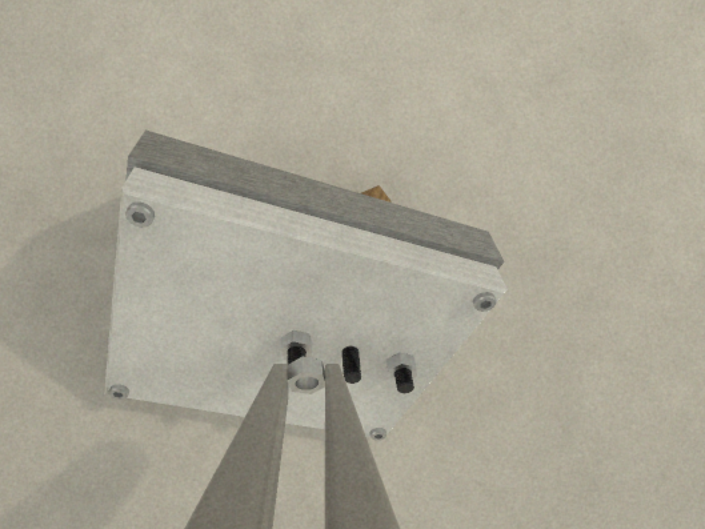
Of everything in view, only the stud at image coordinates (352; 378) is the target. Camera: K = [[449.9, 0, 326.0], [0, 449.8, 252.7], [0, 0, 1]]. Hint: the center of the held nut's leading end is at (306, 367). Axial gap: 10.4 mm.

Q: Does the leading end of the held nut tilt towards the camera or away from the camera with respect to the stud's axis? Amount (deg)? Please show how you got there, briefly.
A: If it were straight, the held nut would be seen about 53° from end-on
It's seen about 55° from end-on
Its back end leans 55 - 53 = 2° away from the camera, so its leading end points towards the camera
Answer: 2° towards

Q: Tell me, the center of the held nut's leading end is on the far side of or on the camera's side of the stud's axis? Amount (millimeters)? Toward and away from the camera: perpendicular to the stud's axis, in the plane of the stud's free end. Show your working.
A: Leading end at (306, 367), stud at (352, 378)
Gap along the axis ≈ 10.4 mm
Pushed straight on, it lands at (306, 338)
Its miss has a component of 42.6 px towards the camera
Scale that way ≈ 2.02 px/mm
Offset = 42.6 / 2.02 = 21.1 mm
Answer: 21.1 mm to the camera's side

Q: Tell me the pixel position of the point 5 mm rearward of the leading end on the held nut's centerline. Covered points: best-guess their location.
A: (307, 383)

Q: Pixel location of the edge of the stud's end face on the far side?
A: (352, 383)

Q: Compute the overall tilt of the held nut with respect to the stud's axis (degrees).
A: 3
